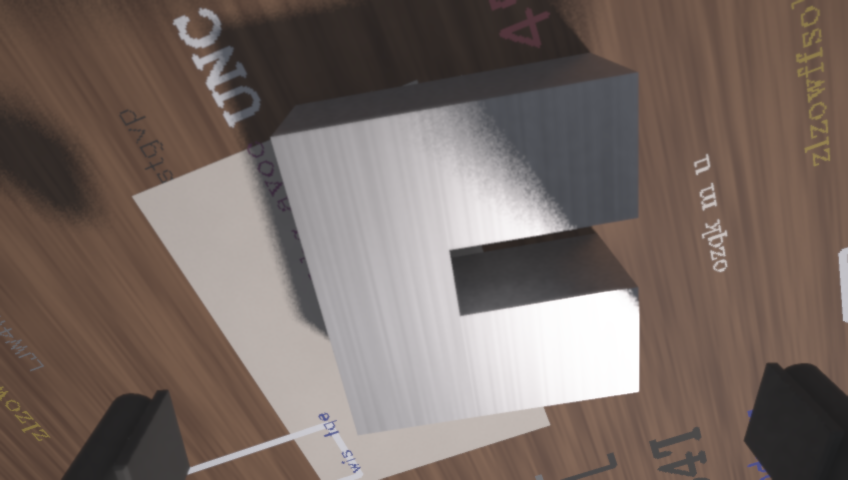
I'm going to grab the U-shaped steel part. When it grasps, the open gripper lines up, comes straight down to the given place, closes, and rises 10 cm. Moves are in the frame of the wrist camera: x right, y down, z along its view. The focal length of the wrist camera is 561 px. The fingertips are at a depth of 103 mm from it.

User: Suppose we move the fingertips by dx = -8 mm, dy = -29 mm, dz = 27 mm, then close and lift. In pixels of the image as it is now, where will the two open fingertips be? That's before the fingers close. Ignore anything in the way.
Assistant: (195, 260) and (648, 242)

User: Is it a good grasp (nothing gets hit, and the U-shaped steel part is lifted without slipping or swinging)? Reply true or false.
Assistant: true

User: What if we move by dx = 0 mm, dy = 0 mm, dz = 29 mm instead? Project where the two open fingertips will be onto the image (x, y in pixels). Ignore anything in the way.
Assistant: (235, 386) and (680, 366)

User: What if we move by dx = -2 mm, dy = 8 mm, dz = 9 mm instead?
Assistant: (188, 453) and (716, 428)

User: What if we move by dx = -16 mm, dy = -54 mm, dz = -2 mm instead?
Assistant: (86, 127) and (671, 107)

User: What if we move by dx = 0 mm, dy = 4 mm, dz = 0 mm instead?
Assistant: (180, 449) and (752, 421)
